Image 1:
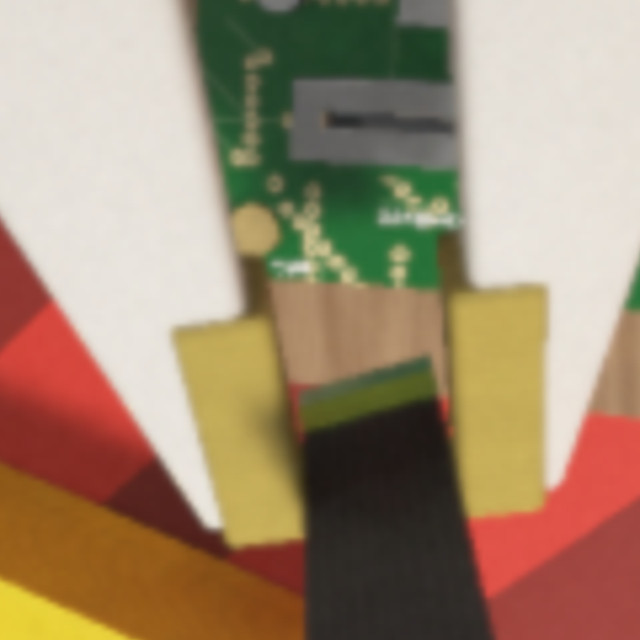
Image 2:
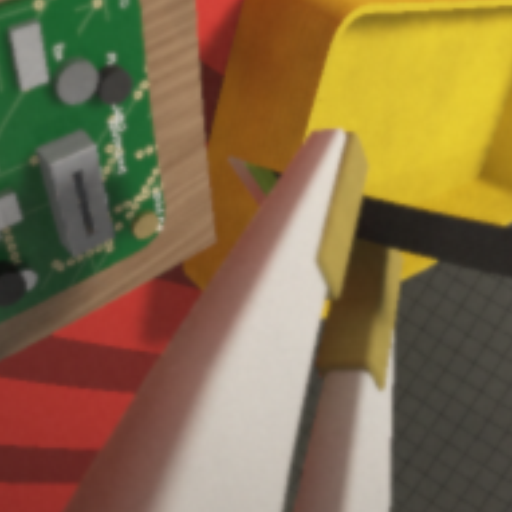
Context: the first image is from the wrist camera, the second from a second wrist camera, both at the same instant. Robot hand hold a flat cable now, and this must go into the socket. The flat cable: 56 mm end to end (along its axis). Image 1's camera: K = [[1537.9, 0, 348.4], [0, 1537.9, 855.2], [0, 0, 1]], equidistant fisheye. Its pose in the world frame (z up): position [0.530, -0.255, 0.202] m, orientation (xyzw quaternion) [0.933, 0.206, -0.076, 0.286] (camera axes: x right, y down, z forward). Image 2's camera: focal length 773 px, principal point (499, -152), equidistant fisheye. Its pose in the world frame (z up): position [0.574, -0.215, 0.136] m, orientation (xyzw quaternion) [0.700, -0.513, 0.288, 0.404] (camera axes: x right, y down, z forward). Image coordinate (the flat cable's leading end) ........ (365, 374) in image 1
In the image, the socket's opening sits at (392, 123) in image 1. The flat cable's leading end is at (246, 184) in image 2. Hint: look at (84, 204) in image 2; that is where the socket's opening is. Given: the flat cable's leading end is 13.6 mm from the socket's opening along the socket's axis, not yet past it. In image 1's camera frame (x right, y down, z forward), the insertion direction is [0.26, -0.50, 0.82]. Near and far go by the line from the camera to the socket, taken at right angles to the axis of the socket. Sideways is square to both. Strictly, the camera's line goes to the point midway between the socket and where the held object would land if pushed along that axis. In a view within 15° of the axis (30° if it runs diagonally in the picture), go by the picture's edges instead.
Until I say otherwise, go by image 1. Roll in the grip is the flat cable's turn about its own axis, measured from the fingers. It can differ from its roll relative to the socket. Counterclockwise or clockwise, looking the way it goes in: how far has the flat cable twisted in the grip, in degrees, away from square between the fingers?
counterclockwise, 9.9 degrees

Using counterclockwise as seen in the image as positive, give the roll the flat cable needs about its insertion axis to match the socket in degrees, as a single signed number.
-17.4

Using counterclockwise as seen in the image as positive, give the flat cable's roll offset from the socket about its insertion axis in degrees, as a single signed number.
17.4

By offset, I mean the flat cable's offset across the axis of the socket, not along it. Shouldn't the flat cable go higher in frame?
Yes

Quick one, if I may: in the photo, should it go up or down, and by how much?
Up, 23.7 mm

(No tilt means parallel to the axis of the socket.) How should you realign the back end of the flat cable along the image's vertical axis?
Tilt it up

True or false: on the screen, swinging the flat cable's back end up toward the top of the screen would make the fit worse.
False

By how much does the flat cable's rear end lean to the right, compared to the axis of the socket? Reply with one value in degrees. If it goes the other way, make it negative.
16.9

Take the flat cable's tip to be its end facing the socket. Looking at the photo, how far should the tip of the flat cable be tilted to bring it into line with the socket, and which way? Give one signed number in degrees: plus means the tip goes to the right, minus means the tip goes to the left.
16.9°

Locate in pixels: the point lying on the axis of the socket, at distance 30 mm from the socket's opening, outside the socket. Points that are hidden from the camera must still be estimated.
(307, 147)

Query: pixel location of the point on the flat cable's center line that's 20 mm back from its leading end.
(375, 459)

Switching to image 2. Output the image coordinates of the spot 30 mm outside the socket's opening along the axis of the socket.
(197, 321)

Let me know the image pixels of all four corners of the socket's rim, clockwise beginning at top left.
(73, 174), (81, 170), (96, 232), (88, 236)

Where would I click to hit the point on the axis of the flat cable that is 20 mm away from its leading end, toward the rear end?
(340, 212)

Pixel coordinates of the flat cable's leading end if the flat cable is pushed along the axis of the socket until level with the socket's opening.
(196, 143)

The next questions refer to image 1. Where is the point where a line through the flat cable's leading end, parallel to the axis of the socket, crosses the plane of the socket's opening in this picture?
(397, 346)
